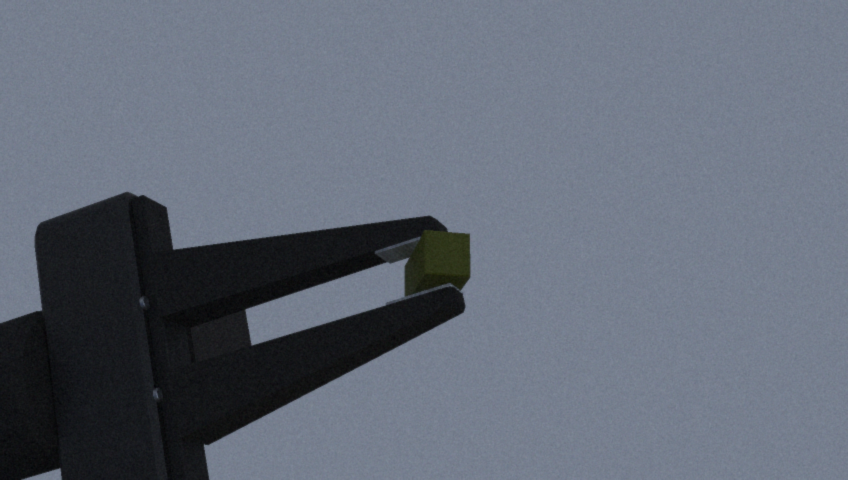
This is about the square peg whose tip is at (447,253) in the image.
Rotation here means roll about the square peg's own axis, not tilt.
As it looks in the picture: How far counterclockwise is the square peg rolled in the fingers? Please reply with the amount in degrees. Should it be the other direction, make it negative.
-12
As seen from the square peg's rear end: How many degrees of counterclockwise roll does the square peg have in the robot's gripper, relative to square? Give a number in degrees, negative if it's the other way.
12
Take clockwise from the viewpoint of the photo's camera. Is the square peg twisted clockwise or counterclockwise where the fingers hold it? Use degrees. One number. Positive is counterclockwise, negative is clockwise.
-12
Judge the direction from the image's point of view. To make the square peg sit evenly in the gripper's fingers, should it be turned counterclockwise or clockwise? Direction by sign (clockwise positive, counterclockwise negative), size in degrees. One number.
-12
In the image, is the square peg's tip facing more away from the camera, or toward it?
toward
